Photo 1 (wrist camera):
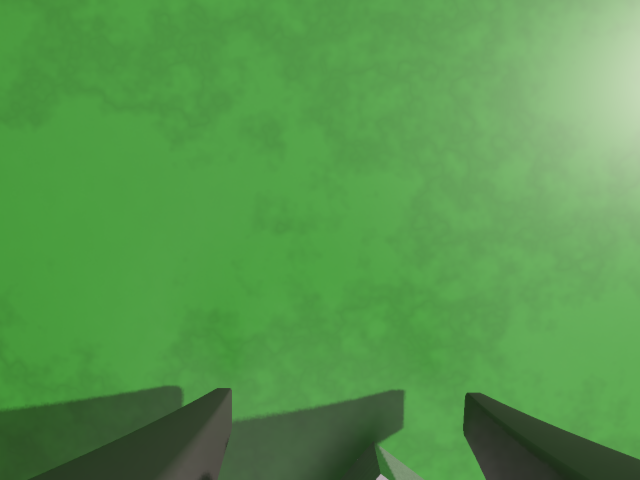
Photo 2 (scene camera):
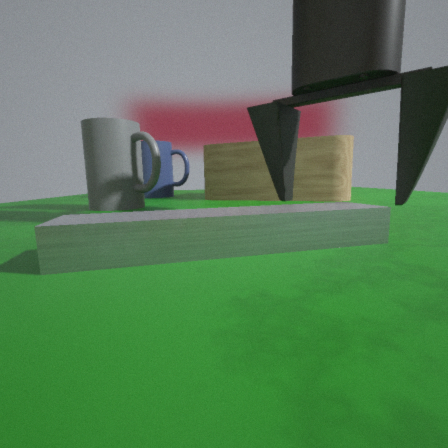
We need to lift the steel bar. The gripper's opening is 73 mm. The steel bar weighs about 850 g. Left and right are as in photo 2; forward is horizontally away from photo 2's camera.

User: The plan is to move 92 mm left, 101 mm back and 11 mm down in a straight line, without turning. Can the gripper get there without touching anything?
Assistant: No.
